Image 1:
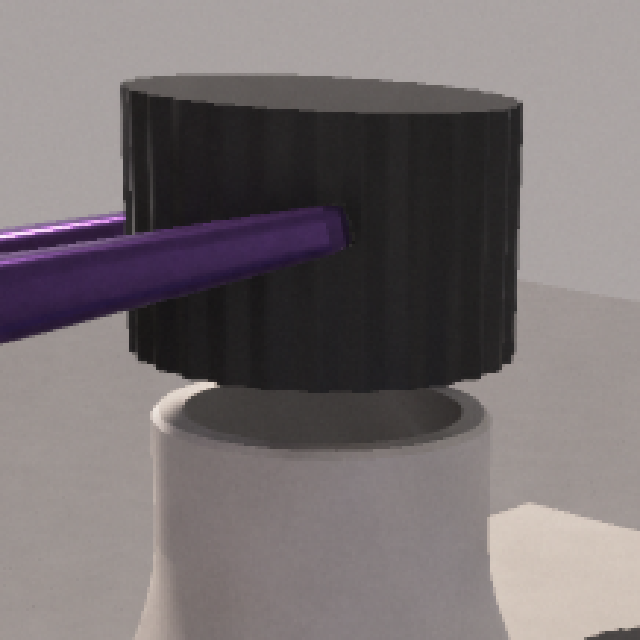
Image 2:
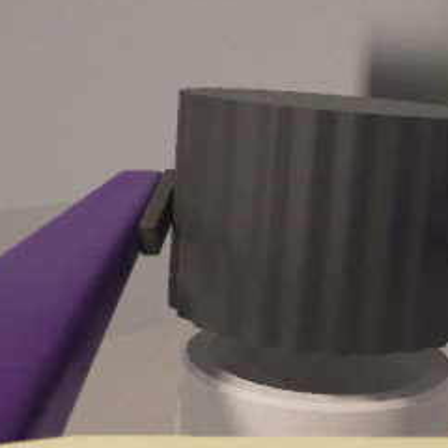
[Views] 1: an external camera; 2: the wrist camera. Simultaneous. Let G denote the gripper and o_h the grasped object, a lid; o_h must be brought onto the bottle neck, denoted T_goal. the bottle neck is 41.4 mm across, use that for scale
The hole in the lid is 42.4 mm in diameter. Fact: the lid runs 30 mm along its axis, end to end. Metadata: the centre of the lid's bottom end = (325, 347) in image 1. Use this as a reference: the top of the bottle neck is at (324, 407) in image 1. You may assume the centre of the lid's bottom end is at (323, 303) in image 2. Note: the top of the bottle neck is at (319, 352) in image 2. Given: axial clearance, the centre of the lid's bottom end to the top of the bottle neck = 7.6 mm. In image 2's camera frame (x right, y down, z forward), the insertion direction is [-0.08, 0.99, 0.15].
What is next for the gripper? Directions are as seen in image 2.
It's lined up and straight, so guide it straight on.
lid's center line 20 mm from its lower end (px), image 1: (325, 182)
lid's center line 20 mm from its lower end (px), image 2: (334, 172)
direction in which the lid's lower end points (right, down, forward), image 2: [-0.08, 0.99, 0.15]
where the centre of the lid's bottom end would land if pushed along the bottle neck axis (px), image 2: (320, 352)
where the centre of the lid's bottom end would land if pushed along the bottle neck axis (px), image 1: (325, 407)
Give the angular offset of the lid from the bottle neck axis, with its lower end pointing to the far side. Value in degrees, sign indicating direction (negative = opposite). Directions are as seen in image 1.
0
